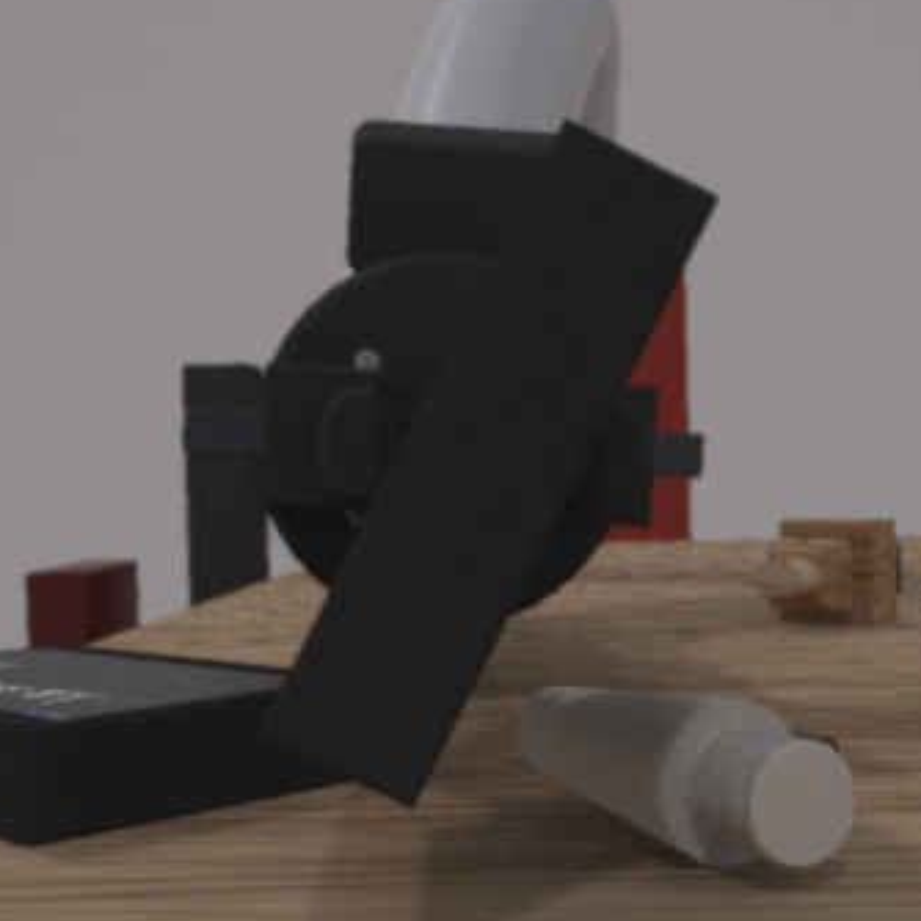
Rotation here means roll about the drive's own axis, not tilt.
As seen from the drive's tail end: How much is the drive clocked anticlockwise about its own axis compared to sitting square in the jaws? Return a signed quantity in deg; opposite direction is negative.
24
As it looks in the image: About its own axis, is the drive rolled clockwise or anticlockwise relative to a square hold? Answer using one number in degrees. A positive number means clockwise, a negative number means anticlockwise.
24
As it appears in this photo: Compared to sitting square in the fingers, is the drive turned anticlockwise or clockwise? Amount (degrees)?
24° clockwise
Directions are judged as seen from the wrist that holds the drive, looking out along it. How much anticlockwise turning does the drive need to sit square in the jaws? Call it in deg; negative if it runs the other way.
-24
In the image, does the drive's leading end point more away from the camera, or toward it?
toward
